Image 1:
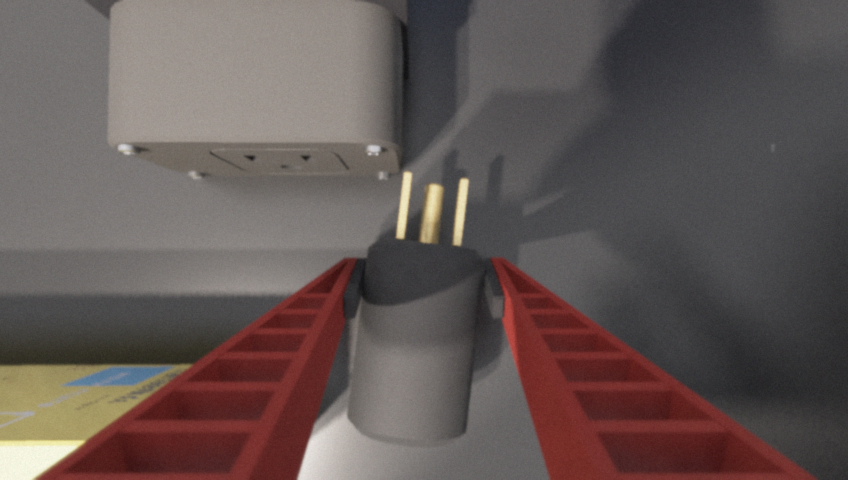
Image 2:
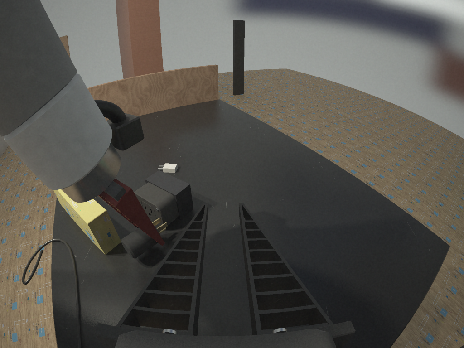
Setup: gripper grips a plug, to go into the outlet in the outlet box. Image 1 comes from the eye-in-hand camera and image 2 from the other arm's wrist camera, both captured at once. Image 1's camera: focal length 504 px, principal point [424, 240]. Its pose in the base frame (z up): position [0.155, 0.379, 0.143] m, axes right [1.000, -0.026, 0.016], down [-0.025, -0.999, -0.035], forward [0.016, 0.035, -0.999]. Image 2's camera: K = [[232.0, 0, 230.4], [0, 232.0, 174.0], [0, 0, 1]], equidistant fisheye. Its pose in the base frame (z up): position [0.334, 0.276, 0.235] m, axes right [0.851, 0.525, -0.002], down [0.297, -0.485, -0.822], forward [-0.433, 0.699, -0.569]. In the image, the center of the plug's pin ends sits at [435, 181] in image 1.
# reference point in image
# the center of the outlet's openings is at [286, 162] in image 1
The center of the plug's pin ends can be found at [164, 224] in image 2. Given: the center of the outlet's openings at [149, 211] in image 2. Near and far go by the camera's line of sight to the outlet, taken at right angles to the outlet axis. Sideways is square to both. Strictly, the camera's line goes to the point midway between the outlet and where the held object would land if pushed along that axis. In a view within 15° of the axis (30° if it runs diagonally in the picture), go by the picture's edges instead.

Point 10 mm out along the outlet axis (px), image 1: [285, 204]
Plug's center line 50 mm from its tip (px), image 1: [410, 391]
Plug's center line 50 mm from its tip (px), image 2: [132, 245]
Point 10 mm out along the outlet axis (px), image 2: [143, 216]
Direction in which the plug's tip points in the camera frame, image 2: [0.64, -0.42, 0.64]
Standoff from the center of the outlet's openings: 4.6 mm
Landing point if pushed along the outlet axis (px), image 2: [167, 222]
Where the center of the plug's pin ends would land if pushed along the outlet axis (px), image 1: [435, 162]
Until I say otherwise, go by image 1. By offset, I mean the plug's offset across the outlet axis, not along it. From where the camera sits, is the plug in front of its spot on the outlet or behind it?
in front
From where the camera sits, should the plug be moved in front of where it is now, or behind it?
behind
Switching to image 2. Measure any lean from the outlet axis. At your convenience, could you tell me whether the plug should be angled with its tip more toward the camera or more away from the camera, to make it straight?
Away
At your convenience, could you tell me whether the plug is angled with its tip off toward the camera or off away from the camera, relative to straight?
Toward
